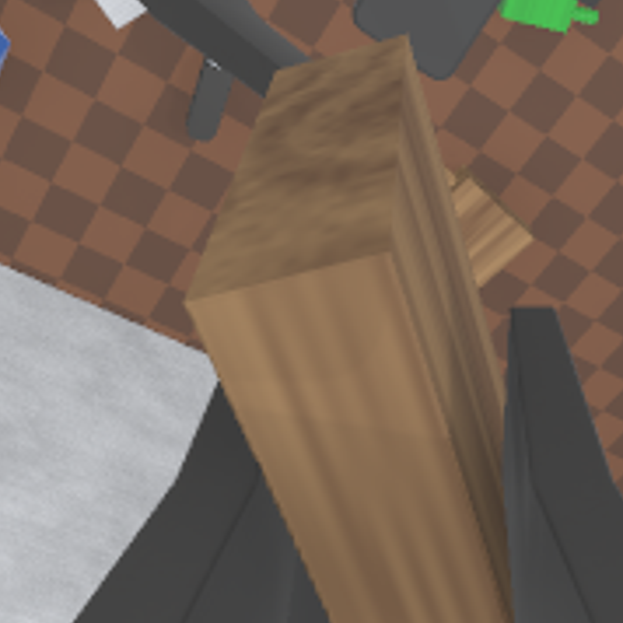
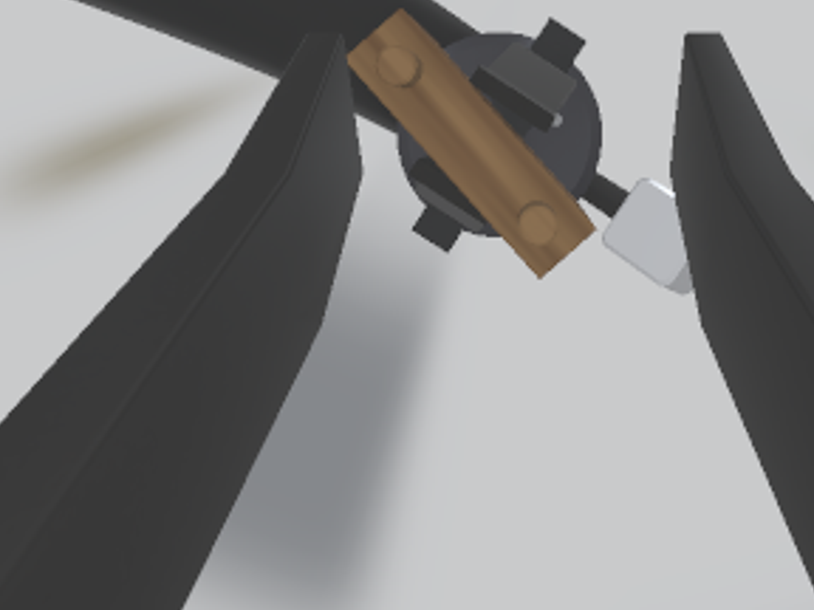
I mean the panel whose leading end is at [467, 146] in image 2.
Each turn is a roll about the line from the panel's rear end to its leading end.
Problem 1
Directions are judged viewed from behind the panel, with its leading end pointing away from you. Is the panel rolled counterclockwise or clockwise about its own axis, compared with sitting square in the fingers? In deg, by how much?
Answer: Counterclockwise, 15°
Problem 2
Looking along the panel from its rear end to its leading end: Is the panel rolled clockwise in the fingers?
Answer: No
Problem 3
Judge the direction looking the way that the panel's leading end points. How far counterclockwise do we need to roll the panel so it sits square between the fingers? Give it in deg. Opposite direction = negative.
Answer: -15
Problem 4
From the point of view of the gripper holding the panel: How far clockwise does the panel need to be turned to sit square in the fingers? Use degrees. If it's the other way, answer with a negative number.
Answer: 15
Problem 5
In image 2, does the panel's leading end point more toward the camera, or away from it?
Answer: Toward
